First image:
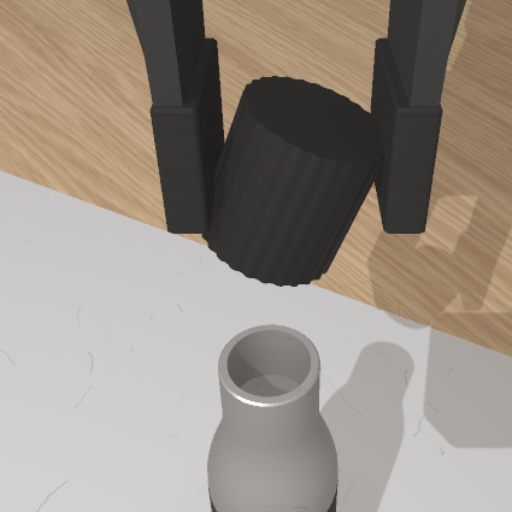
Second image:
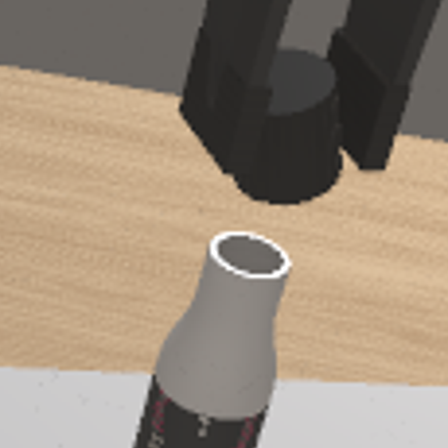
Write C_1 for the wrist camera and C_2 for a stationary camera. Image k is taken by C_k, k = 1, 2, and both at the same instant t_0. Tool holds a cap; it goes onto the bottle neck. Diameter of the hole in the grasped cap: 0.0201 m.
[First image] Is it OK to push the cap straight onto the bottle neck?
No. Swing the cap's back end 20.1° left, pivoting on its leading end. Shift the cap 5.2 mm to the near side. Then push it straight on.
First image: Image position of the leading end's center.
[267, 235]
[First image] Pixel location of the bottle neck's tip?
[269, 361]
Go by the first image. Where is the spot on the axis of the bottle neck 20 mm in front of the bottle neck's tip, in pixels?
[266, 283]
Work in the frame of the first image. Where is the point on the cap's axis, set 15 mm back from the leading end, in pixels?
[296, 166]
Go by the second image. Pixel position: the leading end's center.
[287, 170]
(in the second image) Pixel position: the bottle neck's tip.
[250, 254]
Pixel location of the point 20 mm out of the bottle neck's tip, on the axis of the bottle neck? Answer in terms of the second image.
[271, 182]
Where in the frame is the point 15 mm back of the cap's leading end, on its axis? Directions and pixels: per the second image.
[282, 116]
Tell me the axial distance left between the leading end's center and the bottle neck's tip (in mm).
26.4
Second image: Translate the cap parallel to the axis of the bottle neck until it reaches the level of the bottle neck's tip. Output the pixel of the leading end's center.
[258, 267]
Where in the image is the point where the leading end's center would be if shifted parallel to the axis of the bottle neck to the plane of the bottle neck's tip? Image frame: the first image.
[270, 340]
